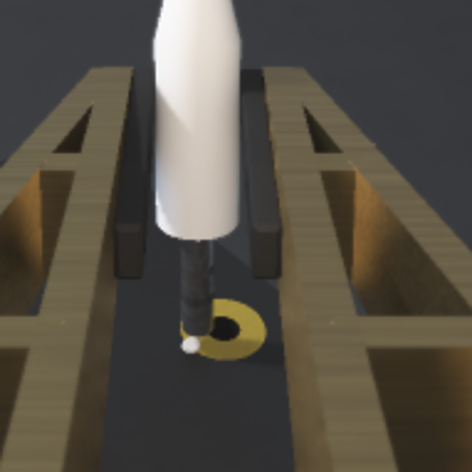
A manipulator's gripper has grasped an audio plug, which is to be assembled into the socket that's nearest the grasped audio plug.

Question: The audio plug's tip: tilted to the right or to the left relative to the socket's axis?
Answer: Right

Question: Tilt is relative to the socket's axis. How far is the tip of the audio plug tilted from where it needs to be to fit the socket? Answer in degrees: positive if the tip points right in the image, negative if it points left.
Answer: +4°

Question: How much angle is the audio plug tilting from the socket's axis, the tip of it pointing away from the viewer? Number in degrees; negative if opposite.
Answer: -8

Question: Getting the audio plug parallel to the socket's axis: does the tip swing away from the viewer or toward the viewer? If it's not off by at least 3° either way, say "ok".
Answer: Away

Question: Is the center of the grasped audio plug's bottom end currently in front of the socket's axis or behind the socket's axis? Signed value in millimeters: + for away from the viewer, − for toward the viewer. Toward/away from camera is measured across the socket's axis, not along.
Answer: -3

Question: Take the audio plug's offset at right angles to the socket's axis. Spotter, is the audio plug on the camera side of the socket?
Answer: Yes
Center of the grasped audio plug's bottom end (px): x=197, y=331
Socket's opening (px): x=222, y=328
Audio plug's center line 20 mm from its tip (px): x=197, y=168
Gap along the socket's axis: 2 mm
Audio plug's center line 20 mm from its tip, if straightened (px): x=209, y=182
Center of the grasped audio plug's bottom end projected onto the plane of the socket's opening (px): x=196, y=343
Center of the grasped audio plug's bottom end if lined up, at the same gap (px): x=224, y=317
